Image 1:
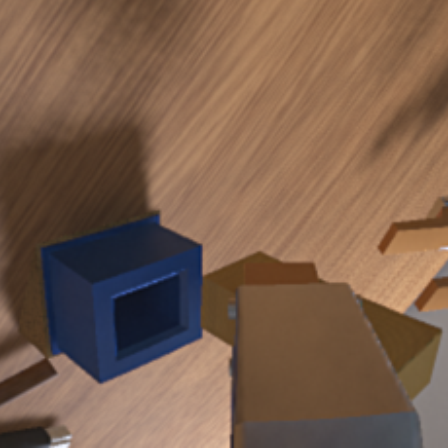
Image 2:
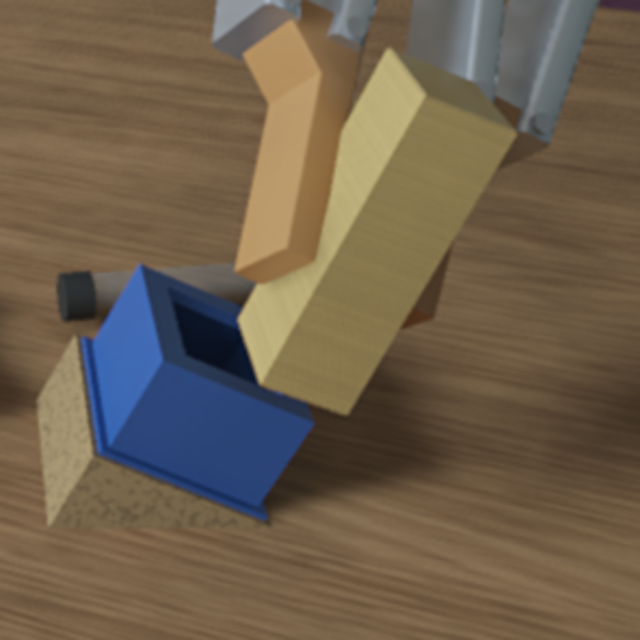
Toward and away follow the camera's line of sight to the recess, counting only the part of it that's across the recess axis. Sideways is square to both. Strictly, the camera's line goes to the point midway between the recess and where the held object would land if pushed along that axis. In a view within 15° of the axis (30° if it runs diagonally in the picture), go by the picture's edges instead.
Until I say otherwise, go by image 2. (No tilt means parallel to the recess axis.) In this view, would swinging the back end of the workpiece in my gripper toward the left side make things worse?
Yes
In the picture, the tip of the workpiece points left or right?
right
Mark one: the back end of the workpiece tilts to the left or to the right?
left
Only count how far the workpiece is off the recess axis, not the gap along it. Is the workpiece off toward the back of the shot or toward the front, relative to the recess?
Toward the front
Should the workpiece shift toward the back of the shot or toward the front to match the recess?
Toward the back
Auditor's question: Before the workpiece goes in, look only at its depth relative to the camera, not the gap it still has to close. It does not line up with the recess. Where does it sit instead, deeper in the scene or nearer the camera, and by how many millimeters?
Nearer the camera, 17 mm
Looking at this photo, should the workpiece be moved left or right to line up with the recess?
It should be moved left.
